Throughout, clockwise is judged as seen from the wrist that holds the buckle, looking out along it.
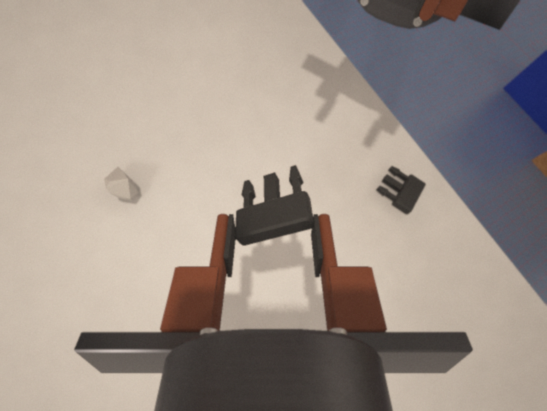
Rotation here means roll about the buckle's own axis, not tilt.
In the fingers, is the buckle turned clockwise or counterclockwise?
Counterclockwise
